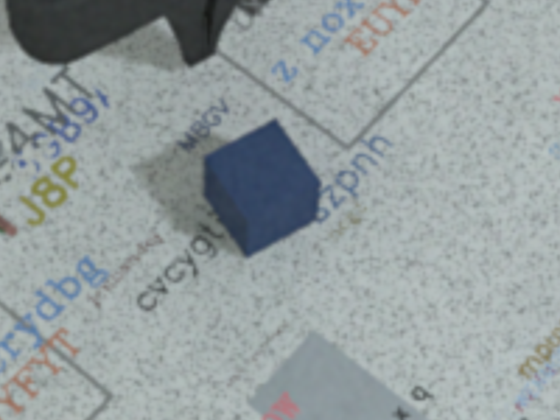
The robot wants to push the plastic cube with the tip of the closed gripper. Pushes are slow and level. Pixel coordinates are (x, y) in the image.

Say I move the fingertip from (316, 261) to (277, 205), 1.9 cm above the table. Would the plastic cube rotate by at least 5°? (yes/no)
no
